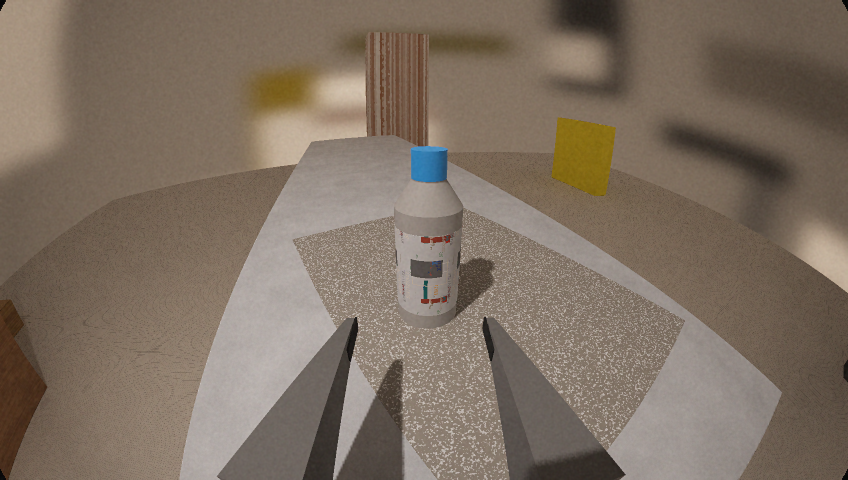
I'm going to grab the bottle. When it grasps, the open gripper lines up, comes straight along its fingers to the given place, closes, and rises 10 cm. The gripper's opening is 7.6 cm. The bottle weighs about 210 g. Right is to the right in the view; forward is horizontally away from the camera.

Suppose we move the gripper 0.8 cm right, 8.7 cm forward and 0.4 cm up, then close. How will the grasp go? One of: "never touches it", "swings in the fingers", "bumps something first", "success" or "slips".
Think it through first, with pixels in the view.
Open fingertips: [385, 250] and [475, 250]
Their height above the table: 6.7 cm
Way in: clear.
The fingers overlap it by 2.3 cm from their tips.
Width at the pads: 5.4 cm
Once gripped, the pads press on it about 10° from head-on.
Weight: about 210 g
Center of mass: [428, 251]
The pads can hold that.
Answer: success

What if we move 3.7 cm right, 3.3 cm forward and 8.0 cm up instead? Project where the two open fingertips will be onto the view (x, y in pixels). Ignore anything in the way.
[418, 177] and [543, 181]

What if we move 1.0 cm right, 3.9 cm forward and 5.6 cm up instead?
[375, 212] and [496, 212]

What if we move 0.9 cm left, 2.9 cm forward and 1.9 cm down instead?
[356, 315] and [461, 316]

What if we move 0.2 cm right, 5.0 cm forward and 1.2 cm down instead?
[374, 291] and [473, 290]

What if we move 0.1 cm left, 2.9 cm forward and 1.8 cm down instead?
[366, 315] and [472, 315]

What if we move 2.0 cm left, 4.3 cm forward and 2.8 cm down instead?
[347, 313] and [444, 314]

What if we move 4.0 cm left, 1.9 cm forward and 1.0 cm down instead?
[310, 312] and [418, 315]

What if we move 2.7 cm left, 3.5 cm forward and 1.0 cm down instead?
[332, 299] and [436, 300]
